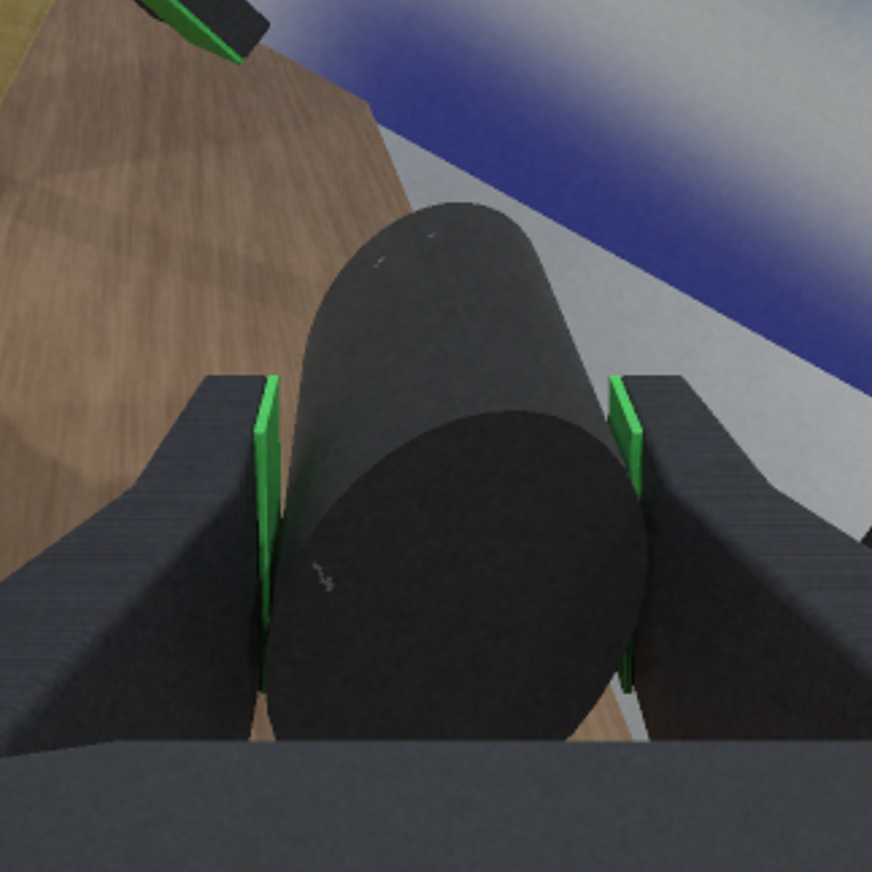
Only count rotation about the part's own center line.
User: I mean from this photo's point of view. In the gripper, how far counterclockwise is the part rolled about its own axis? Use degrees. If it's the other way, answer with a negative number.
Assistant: -30.9
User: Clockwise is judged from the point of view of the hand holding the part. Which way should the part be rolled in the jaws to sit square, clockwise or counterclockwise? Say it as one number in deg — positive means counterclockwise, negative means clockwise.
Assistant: 30.9
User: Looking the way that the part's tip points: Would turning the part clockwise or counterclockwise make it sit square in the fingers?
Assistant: Counterclockwise
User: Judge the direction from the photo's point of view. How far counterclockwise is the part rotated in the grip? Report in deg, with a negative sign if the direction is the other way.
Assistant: -30.9
